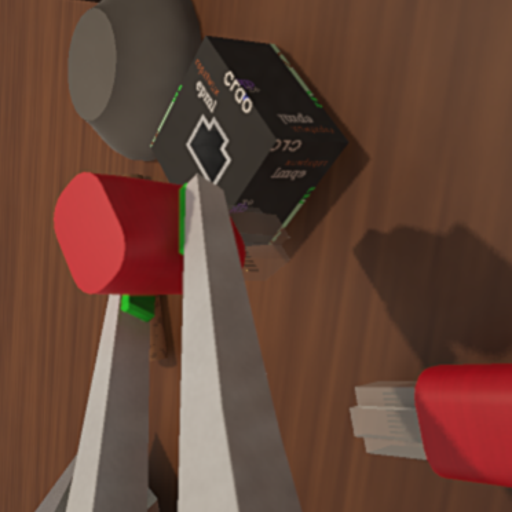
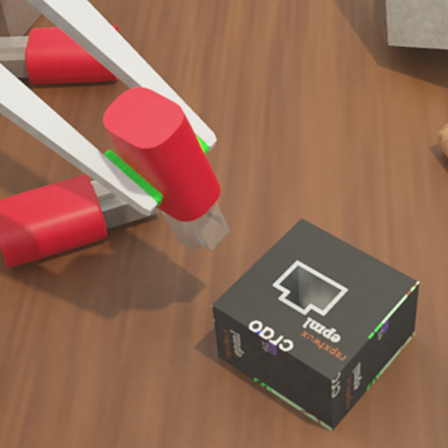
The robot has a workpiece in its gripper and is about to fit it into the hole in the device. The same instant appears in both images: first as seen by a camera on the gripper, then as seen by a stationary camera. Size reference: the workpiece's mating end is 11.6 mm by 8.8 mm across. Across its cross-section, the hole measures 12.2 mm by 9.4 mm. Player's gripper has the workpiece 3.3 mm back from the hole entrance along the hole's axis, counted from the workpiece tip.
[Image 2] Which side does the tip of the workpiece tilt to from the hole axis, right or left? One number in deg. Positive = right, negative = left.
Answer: 12
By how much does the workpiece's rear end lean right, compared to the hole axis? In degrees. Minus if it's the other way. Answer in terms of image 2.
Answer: -12
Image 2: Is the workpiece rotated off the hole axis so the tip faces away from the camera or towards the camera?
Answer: away
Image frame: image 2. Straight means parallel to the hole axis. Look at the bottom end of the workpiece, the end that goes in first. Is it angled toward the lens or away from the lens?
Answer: away
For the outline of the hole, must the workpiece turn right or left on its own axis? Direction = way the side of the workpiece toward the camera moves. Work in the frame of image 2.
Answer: right
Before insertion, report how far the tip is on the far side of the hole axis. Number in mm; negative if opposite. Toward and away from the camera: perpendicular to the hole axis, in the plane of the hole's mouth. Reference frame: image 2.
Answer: 16
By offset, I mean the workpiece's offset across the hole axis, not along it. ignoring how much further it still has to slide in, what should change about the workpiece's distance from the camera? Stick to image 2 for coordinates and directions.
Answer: make it closer
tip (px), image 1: (263,244)
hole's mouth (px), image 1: (207,152)
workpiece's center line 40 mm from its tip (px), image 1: (91,232)
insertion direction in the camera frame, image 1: [0.85, -0.04, 0.53]
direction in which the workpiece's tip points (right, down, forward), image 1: [0.71, 0.07, 0.70]
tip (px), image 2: (202,230)
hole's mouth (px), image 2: (310,287)
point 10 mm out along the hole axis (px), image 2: (309,257)
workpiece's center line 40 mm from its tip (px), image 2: (144,119)
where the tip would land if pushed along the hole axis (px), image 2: (204,240)
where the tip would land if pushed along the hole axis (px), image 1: (277,243)
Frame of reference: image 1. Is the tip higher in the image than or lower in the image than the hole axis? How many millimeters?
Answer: lower, 18 mm
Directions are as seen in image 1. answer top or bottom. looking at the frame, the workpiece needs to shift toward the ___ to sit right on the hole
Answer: top
